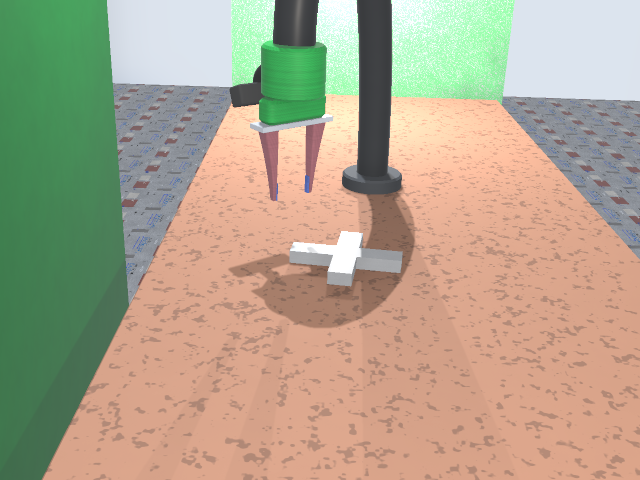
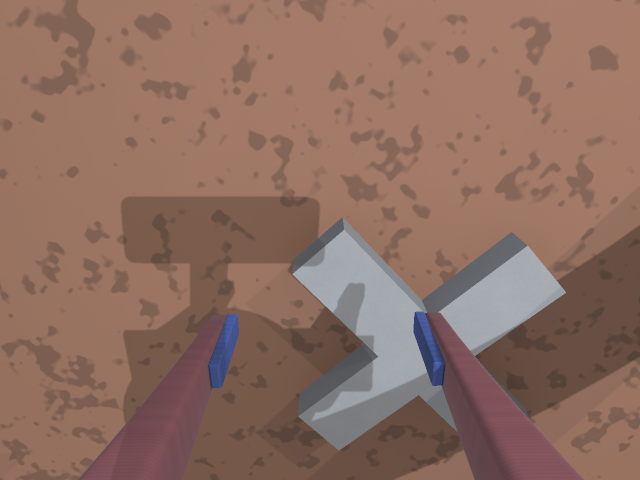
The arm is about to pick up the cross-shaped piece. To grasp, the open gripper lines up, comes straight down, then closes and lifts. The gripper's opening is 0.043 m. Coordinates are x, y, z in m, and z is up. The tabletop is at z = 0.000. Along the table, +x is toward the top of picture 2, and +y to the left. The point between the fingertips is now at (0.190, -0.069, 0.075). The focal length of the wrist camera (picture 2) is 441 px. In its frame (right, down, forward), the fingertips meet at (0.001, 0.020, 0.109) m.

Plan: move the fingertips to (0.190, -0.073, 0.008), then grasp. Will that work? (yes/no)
no
